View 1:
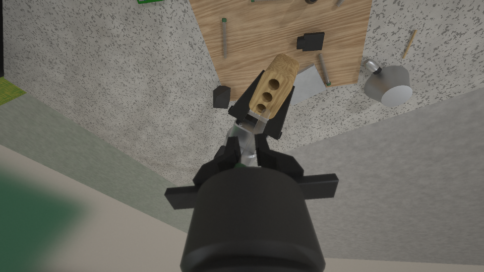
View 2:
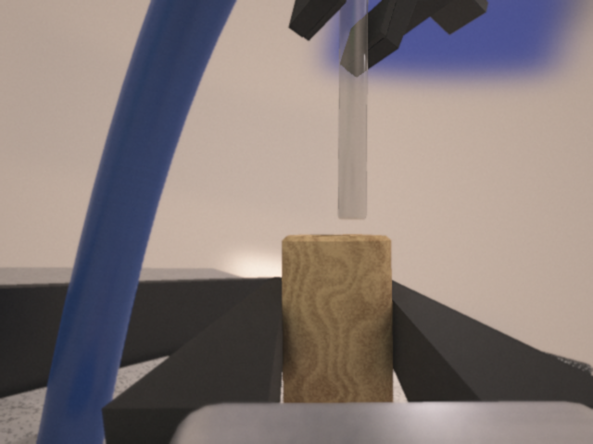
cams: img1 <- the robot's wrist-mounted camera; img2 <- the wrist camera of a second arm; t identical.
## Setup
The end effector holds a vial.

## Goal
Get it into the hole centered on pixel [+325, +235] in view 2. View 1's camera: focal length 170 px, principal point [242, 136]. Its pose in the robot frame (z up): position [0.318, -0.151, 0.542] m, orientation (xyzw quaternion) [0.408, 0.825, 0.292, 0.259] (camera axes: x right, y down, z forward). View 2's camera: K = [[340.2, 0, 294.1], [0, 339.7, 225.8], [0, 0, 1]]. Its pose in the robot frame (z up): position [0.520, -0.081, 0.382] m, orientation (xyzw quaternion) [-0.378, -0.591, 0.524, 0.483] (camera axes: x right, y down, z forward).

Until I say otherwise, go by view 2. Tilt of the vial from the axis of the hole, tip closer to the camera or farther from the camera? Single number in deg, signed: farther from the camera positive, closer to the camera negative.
-1
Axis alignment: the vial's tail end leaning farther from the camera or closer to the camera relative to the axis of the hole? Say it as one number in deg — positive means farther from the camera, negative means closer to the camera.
1
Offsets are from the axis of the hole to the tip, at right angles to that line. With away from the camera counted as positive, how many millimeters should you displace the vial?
12.0 mm
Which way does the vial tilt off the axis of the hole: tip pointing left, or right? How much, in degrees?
1° left
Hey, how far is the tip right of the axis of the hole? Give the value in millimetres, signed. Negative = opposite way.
8.7
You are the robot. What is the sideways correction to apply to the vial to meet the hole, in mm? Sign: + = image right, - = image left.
-8.7 mm
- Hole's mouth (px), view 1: [266, 97]
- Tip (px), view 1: [266, 111]
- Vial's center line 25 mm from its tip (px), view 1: [260, 125]
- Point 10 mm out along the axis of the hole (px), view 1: [264, 101]
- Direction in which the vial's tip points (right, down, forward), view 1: [0.33, -0.62, 0.71]
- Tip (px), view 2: [352, 219]
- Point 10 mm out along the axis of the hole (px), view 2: [325, 206]
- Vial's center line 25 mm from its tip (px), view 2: [352, 139]
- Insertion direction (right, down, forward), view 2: [0.01, 1.00, -0.01]
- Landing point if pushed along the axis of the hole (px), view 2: [352, 235]
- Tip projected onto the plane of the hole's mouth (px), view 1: [267, 109]
